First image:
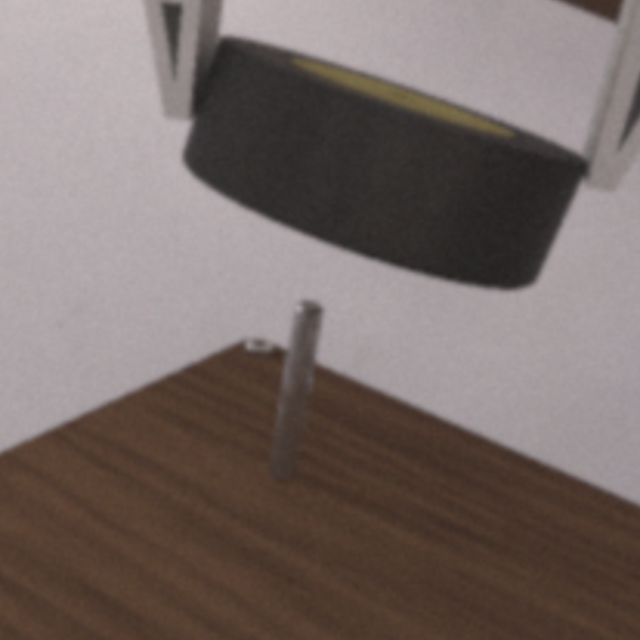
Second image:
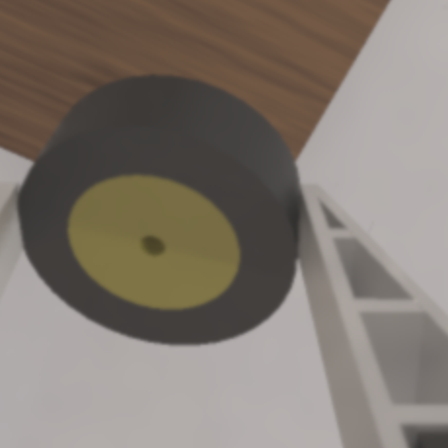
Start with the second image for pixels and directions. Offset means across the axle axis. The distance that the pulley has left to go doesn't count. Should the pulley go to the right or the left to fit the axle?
It should go to the right.

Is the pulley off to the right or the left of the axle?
It's off to the left.

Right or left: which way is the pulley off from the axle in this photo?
It's off to the left.

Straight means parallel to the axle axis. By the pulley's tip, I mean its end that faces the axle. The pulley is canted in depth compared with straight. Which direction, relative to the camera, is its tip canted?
Toward the camera

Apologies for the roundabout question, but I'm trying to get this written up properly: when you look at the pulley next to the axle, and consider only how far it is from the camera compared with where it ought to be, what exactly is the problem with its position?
It's too far from the camera

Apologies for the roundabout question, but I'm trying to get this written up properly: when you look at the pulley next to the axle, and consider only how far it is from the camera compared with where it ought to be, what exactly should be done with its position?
Move it closer to the camera

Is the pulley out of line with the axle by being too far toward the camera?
No

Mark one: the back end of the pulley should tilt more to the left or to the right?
right

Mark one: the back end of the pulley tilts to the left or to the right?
left
